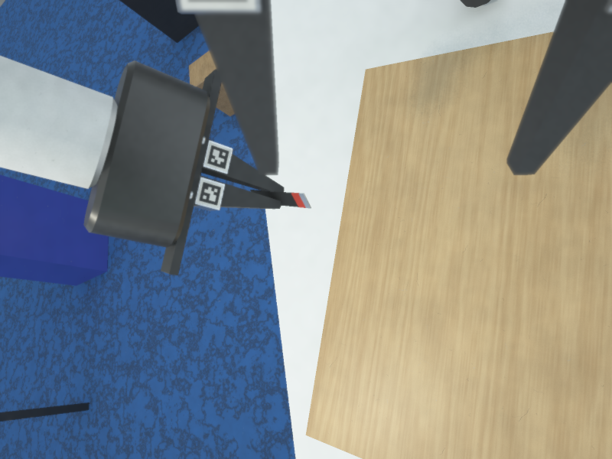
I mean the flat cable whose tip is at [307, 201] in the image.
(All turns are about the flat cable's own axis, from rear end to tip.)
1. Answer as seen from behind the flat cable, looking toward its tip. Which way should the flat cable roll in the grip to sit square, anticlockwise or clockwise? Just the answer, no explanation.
clockwise
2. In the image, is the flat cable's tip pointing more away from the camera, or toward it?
toward
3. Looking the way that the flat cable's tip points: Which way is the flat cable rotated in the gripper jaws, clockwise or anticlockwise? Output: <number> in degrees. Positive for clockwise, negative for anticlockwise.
-27.3
